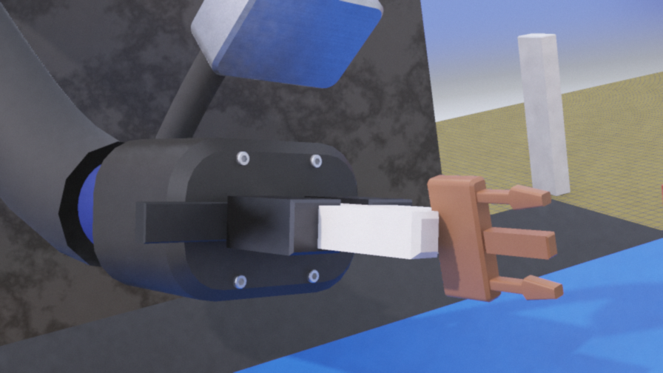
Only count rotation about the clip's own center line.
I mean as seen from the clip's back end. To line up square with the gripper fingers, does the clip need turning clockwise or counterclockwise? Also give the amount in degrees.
16° counterclockwise
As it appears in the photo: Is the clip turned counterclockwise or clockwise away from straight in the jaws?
counterclockwise
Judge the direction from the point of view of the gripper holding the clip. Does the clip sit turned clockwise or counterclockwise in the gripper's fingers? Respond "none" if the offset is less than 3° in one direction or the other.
clockwise
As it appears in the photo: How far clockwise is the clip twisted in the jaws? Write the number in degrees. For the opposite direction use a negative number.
-16
